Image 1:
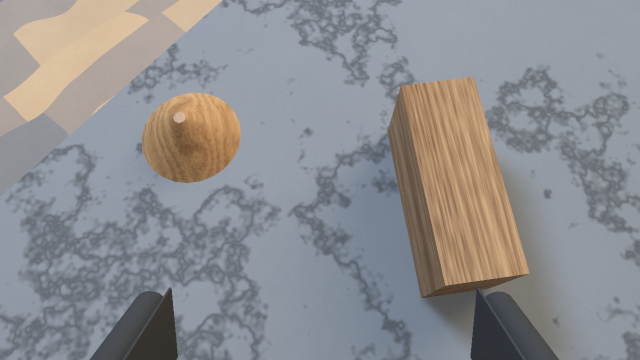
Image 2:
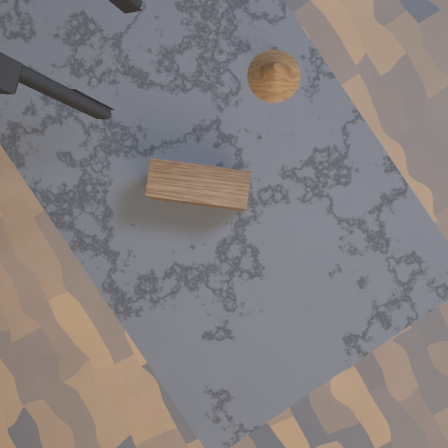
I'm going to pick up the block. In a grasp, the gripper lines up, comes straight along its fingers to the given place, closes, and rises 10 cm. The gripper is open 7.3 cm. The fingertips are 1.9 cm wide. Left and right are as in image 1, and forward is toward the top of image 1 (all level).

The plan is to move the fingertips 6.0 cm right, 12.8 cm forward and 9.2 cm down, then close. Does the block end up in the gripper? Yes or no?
Yes

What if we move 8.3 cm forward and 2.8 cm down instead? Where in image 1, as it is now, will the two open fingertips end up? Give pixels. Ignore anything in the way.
[221, 85] and [425, 85]
